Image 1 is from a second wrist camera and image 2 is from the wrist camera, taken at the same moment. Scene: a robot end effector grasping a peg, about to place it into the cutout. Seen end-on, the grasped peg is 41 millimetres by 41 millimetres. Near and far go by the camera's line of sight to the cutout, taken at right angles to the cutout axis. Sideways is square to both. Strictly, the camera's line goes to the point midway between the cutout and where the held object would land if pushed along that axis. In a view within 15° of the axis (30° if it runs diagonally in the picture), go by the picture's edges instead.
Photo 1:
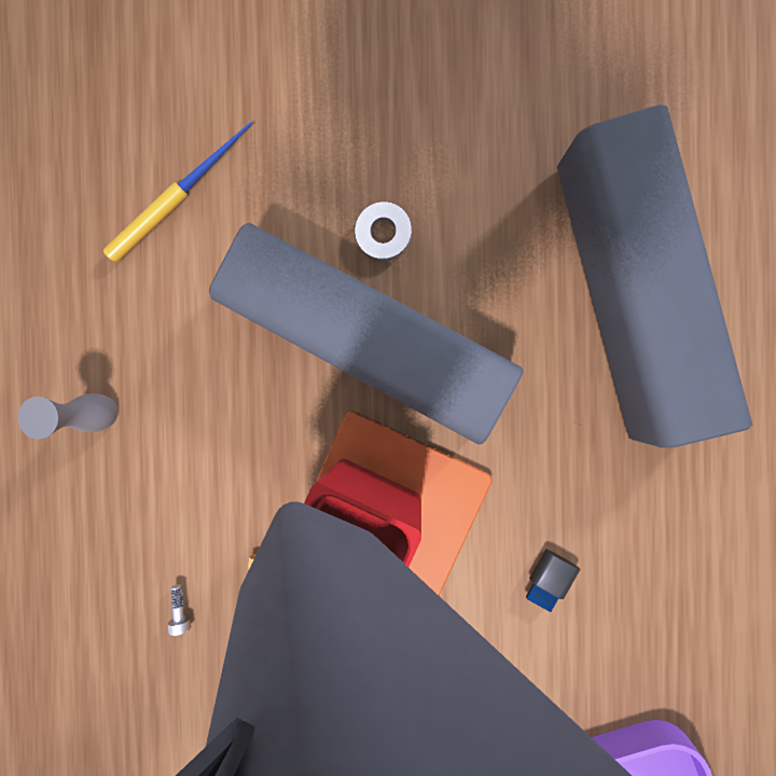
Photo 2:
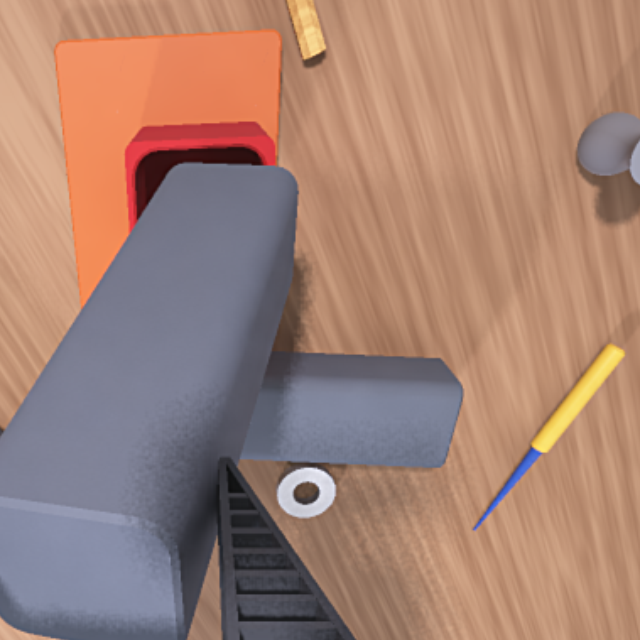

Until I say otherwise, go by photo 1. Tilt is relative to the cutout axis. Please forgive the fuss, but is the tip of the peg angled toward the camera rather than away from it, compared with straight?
No

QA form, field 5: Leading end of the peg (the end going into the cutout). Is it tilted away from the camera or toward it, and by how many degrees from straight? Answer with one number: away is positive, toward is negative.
15°

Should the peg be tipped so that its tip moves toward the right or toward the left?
Its tip should move toward the right.

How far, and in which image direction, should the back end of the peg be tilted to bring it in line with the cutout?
13° to the left

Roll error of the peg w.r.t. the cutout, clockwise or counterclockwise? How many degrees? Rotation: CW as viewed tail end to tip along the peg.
Clockwise, 1°
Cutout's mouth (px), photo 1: (344, 561)
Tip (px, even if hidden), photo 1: (311, 570)
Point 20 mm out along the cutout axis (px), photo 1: (334, 582)
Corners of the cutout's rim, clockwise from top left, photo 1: (317, 489), (415, 536), (370, 632), (274, 585)
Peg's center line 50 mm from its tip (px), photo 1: (327, 623)
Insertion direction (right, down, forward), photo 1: [0.07, -0.01, 1.00]
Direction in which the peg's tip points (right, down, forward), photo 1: [-0.24, 0.11, 0.96]
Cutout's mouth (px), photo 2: (200, 220)
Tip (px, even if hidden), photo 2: (231, 231)
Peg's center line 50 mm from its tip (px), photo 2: (194, 314)
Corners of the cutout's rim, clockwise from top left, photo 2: (132, 151), (266, 145), (262, 283), (140, 287)
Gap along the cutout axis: 19.4 mm
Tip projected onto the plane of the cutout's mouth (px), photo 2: (228, 219)
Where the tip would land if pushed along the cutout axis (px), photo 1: (322, 550)

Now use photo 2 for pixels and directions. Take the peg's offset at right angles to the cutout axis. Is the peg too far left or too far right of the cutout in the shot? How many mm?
Right, 9.6 mm

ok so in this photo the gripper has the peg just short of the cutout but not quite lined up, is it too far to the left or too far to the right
too far to the right
